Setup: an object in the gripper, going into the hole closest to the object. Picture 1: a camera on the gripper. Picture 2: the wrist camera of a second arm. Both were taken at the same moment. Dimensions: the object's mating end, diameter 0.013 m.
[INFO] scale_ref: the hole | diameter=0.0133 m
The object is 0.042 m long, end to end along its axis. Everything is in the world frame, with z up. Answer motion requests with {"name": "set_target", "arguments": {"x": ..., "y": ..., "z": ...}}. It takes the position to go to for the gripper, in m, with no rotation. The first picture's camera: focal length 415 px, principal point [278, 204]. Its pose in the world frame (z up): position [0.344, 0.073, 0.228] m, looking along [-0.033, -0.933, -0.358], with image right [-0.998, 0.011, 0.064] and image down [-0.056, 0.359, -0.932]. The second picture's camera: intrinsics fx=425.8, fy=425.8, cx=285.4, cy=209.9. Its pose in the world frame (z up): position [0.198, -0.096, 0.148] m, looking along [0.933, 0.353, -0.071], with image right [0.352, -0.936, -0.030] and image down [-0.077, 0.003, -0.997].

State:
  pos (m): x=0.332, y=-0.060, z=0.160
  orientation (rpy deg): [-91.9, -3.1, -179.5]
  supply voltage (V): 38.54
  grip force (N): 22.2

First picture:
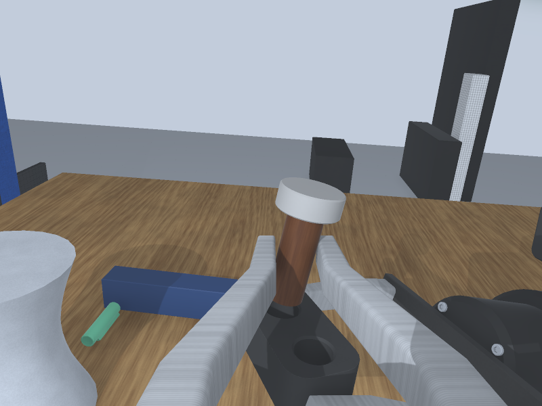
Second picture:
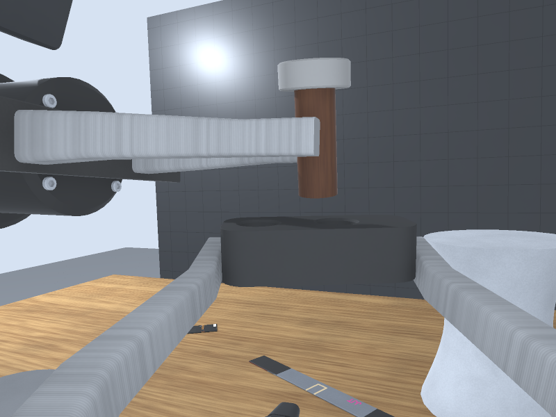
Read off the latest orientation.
[-91.9, -3.1, -179.5]
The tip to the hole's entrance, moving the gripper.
{"name": "set_target", "arguments": {"x": 0.332, "y": -0.066, "z": 0.151}}
